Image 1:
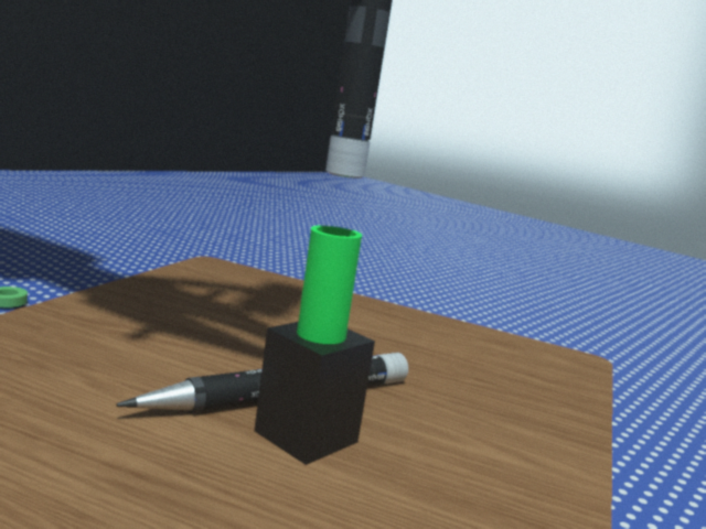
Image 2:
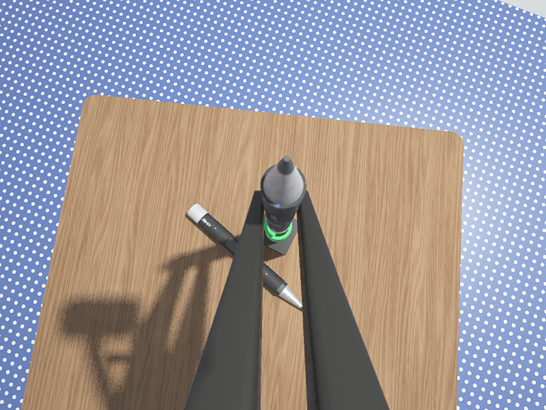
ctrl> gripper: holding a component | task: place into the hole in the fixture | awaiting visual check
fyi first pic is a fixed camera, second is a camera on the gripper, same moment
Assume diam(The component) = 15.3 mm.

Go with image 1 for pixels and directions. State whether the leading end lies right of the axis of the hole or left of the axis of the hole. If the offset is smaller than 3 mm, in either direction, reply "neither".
neither
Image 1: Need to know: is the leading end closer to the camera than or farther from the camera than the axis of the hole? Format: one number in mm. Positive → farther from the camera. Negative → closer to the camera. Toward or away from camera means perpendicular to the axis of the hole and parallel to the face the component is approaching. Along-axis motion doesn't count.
0
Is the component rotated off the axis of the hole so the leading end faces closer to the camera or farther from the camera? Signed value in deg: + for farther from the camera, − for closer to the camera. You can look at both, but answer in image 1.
0
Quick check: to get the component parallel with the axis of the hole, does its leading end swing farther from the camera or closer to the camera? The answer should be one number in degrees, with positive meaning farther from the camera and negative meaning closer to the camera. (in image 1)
0
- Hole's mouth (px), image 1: (336, 231)
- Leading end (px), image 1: (345, 175)
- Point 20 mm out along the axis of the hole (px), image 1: (343, 181)
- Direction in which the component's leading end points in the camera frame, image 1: [-0.15, 0.96, 0.24]
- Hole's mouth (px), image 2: (278, 225)
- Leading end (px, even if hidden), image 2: (278, 222)
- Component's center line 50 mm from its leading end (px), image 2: (279, 212)
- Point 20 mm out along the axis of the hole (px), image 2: (278, 223)
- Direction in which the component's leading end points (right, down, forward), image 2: [0.00, 0.15, 0.99]
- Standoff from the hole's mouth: 23 mm
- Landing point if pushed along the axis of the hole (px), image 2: (278, 225)
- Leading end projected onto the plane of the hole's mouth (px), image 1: (336, 231)
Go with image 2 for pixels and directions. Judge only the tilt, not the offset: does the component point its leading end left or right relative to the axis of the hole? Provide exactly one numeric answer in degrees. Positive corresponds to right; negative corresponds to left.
0
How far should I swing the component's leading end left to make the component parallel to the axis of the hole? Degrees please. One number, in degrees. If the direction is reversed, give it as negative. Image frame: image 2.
0
